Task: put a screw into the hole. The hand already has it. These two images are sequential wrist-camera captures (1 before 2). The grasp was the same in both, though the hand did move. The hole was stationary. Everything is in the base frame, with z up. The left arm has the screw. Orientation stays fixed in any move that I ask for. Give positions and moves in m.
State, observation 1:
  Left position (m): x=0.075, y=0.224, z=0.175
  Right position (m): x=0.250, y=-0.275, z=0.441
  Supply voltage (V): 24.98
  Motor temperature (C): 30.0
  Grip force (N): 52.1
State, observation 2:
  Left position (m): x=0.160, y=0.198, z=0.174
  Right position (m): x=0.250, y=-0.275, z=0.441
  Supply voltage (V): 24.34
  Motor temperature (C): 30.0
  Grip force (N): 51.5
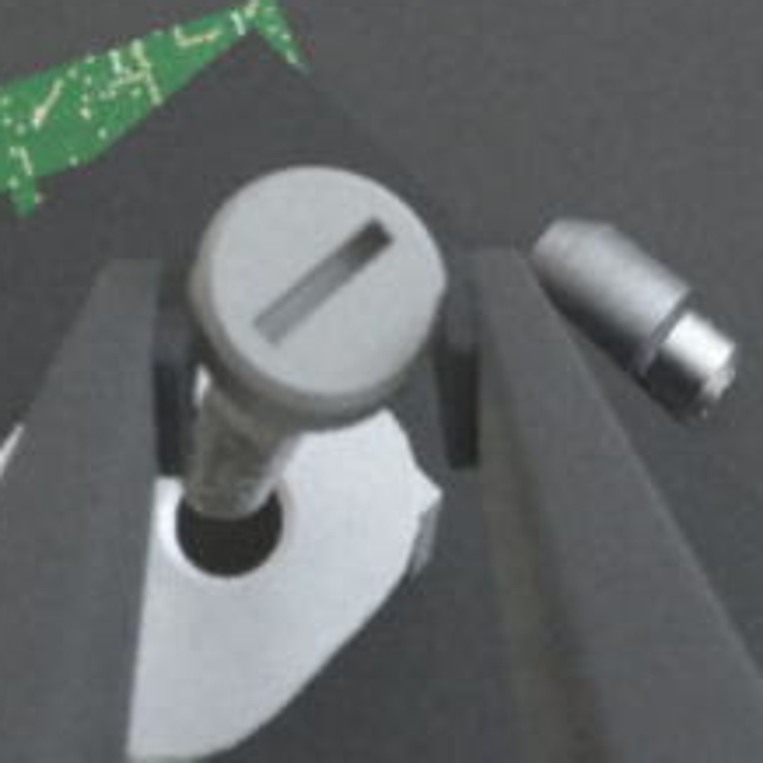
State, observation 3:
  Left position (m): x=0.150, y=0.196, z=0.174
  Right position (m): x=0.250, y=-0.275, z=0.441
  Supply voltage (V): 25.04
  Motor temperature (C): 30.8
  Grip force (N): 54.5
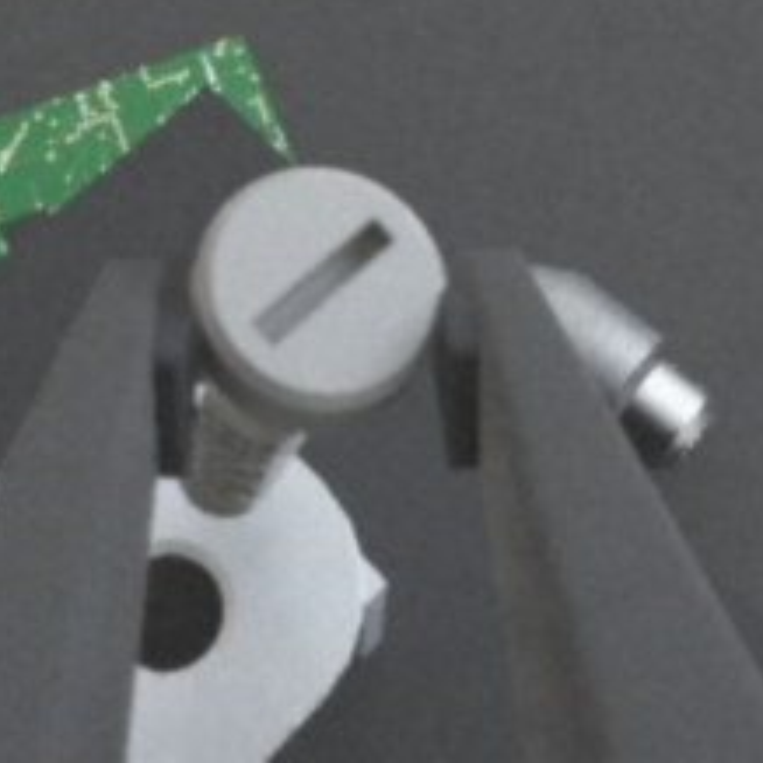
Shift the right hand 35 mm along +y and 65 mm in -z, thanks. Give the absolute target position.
x=0.250, y=-0.240, z=0.376
